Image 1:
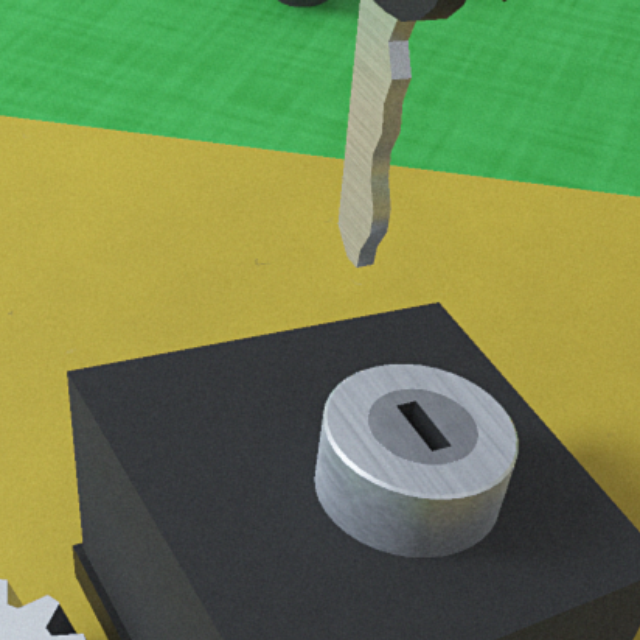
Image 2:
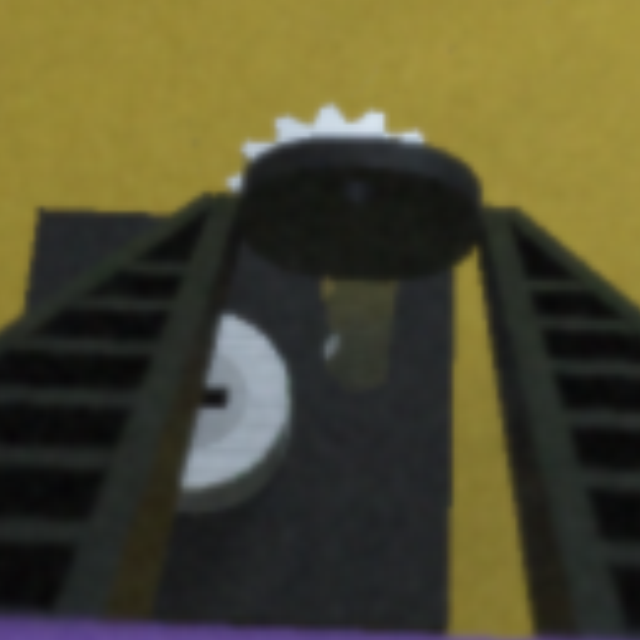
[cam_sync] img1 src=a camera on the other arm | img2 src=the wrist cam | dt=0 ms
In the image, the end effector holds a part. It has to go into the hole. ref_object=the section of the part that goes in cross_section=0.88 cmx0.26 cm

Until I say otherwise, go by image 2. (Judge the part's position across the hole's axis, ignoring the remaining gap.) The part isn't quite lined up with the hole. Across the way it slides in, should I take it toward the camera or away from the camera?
away
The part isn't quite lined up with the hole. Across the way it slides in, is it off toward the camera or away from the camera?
toward
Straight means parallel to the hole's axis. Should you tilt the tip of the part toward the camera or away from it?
away
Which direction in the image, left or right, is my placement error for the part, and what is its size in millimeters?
Right, 21.4 mm
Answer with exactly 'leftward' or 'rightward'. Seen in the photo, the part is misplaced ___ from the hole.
rightward
